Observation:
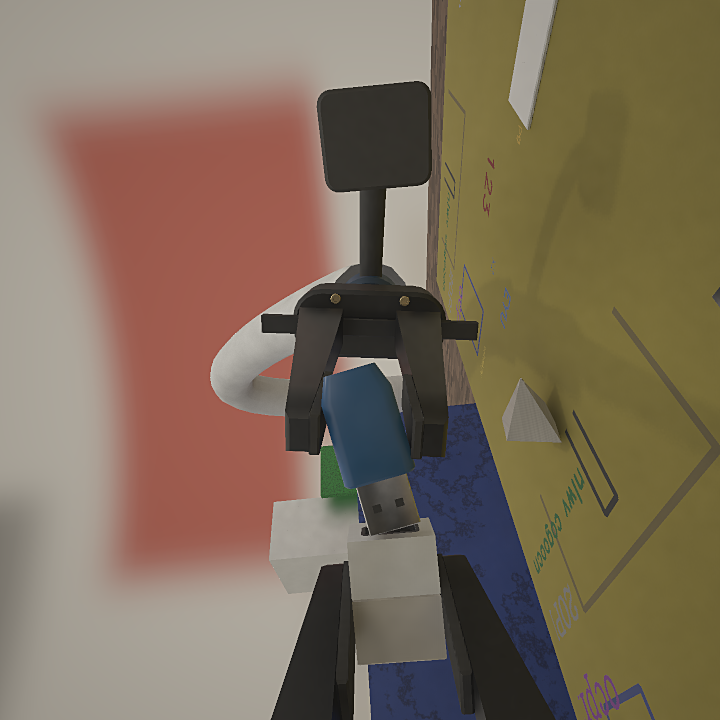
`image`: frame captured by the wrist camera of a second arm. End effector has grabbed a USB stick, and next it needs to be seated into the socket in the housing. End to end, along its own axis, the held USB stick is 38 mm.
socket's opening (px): (389, 529)
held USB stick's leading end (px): (395, 526)
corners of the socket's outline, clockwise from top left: (364, 527), (414, 523), (416, 530), (364, 534)
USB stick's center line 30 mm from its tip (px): (358, 401)
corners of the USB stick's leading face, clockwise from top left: (370, 530), (419, 516), (421, 522), (370, 537)
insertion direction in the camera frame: [0.09, 1.00, -0.04]
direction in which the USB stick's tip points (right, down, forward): [0.28, 0.96, -0.05]
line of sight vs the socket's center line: 71°
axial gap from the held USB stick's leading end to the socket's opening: 1.9 mm
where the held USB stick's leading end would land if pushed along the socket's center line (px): (395, 535)
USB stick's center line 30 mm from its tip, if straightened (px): (383, 397)

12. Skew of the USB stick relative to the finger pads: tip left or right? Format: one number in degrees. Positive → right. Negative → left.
+18

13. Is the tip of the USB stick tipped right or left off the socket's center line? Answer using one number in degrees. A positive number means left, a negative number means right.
-11

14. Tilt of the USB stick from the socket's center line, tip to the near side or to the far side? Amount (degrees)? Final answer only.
0°

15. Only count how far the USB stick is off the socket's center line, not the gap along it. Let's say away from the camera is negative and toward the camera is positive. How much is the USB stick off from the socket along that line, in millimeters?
+4.2 mm

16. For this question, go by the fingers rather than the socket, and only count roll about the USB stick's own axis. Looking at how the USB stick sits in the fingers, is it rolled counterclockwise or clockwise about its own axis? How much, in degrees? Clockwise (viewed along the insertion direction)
clockwise, 1°

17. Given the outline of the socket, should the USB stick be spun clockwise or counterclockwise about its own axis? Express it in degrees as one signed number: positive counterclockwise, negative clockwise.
0
